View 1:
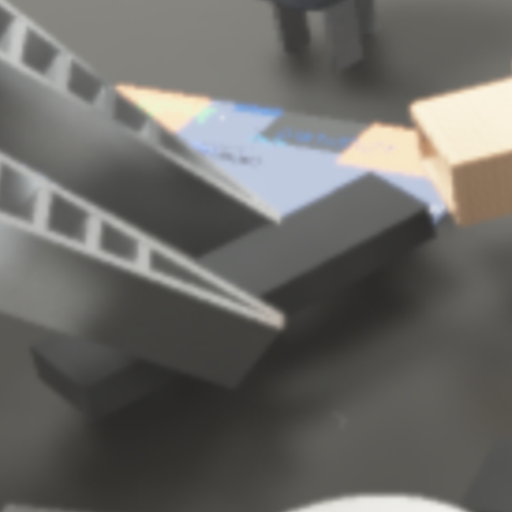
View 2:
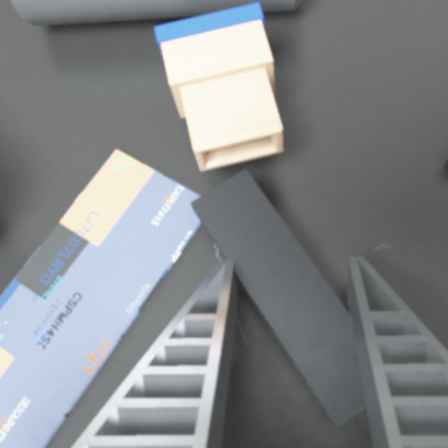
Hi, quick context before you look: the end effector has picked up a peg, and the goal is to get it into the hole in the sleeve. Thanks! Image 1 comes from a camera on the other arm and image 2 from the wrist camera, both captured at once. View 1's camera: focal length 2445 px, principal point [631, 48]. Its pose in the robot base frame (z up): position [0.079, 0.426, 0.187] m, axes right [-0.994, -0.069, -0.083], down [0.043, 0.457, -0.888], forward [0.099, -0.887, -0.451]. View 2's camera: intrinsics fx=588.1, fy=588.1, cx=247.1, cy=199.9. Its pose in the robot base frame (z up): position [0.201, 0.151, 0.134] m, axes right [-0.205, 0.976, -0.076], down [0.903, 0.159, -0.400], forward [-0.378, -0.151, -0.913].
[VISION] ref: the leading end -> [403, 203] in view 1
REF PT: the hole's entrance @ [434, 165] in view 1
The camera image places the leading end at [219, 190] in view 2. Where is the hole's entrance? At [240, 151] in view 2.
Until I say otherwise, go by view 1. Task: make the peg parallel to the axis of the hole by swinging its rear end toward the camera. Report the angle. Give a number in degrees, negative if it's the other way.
-16
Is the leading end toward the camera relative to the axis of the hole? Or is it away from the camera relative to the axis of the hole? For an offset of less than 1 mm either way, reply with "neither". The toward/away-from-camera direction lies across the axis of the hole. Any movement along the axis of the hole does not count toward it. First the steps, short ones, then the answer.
View 1: leading end at [403, 203], hole at [434, 165]
View 2: leading end at [219, 190], hole at [240, 151]
Let g be the gap along the axis, d the offset away from view 1's camera, and s the offset downward in view 1
s ≈ 4.2 mm
In view 1 it looks 5.7 mm out along the axis: 0.98 g + 0.19 d = 5.7
In view 2 it looks -7.0 mm across the axis (right is positive): -0.88 d + 0.47 s = -7.0
Solving: g = 3.8 mm, d = 10.2 mm
So: Away
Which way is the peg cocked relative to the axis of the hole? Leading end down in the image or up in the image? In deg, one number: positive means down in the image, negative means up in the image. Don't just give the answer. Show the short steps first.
Leading end at [403, 203]
50 mm back along its center line: [104, 360]
If it were straight, that would be at [59, 292]
The difference has a component of 75.5 px down in the image
At about 7.31 px/mm, that's 75.5 / 7.31 = 10.3 mm
Its rear end leans asin(10.3 / 50) = 12° that way, so its leading end points up in the image
So: -12
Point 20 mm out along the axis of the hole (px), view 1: [297, 200]
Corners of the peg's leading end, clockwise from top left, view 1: [370, 170], [430, 204], [436, 237], [377, 202]
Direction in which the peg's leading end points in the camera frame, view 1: [0.75, -0.39, 0.53]
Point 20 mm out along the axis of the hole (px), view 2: [261, 233]
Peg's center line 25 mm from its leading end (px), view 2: [279, 277]
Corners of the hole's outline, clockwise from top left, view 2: [205, 153], [273, 137], [274, 149], [208, 165]
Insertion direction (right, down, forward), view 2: [-0.22, -0.89, 0.41]
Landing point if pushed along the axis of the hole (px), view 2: [216, 175]
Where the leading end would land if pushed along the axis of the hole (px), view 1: [428, 196]
